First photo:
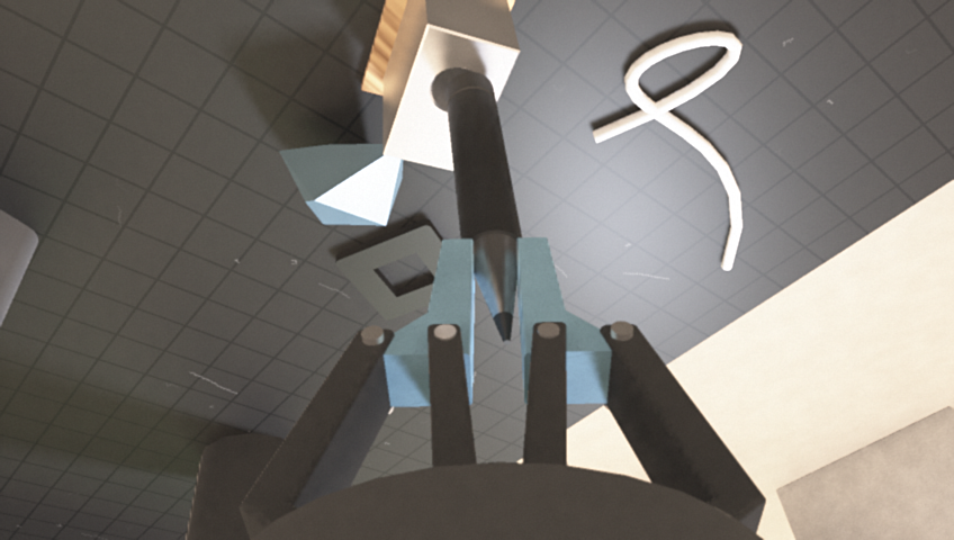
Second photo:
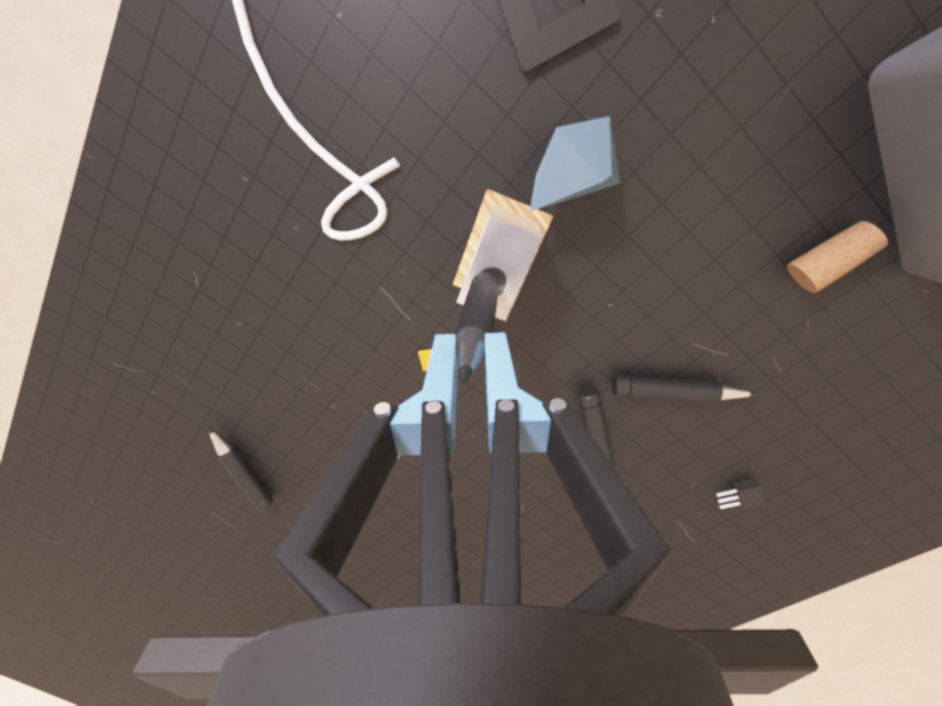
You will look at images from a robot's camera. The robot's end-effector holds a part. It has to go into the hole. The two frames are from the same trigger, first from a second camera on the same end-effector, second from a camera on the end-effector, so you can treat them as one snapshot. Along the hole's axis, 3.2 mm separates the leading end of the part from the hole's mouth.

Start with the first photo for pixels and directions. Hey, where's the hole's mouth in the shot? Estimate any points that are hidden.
(456, 90)
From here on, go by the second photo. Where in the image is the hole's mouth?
(492, 282)
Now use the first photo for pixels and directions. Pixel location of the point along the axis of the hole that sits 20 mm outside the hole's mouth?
(460, 126)
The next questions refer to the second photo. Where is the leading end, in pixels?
(484, 286)
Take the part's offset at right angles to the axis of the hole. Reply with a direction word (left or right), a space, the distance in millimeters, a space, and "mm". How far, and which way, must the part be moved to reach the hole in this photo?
right 3.9 mm
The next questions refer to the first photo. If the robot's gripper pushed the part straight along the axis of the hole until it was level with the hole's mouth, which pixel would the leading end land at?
(468, 86)
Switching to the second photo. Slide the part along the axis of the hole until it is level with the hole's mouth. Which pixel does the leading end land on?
(485, 284)
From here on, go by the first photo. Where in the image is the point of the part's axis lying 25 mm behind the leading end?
(476, 137)
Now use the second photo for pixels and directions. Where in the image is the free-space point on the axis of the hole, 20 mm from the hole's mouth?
(490, 293)
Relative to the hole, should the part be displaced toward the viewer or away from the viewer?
Toward the viewer
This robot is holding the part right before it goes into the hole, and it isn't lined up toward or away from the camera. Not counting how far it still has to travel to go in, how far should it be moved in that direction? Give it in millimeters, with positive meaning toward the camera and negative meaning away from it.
+2.1 mm
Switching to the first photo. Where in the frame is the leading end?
(469, 91)
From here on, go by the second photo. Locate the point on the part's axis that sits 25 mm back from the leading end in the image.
(481, 300)
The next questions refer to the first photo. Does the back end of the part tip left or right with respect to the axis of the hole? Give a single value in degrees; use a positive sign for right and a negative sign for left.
0
